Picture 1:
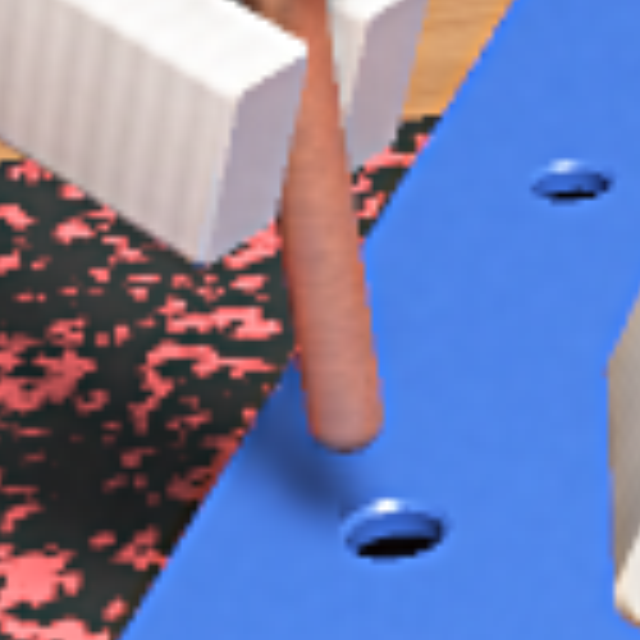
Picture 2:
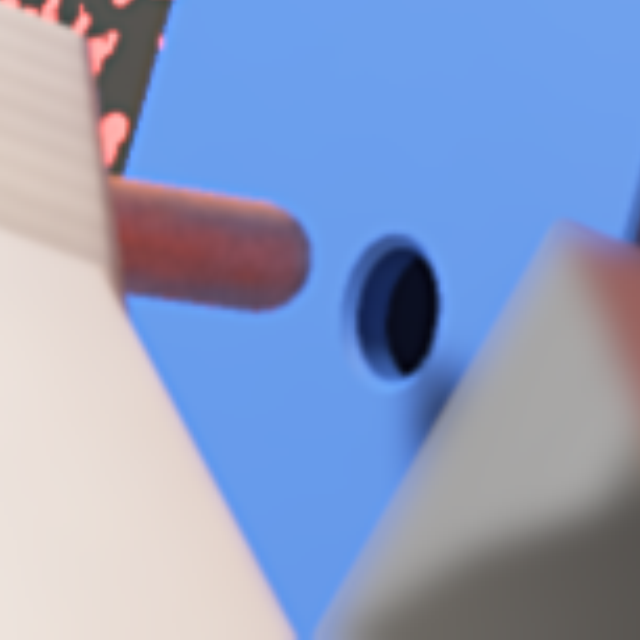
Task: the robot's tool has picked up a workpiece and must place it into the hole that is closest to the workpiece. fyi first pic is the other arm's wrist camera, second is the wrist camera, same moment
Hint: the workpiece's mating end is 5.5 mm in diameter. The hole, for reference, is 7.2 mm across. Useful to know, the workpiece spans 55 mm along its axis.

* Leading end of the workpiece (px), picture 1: [350, 448]
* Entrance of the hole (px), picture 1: [394, 528]
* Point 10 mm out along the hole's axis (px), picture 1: [380, 412]
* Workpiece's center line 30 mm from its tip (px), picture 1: [293, 66]
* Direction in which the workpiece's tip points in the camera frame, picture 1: [0.05, 0.87, 0.48]
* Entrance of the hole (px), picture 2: [389, 312]
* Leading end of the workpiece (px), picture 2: [299, 263]
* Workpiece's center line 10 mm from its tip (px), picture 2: [142, 239]
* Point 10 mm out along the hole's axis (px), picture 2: [239, 288]
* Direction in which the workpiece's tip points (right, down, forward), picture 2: [0.80, 0.24, 0.54]
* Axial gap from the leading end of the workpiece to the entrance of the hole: 8.1 mm
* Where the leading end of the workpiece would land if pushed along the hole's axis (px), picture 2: [421, 284]
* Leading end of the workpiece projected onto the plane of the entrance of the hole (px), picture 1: [362, 543]
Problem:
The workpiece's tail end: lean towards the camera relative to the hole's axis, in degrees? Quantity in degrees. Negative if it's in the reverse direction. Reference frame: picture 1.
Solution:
-1
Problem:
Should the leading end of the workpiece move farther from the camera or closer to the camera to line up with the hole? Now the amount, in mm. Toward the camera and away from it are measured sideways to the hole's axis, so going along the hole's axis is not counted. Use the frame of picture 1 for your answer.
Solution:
Farther, 1.4 mm
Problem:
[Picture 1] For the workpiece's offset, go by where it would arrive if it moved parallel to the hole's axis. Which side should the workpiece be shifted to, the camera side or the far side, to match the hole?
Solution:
The far side, 1.4 mm.
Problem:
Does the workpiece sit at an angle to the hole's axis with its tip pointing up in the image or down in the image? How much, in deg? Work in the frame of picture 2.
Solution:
Up, 1°
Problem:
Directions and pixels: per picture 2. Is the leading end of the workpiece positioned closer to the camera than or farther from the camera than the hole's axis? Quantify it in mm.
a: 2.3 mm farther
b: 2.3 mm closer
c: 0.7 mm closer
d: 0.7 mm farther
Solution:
b
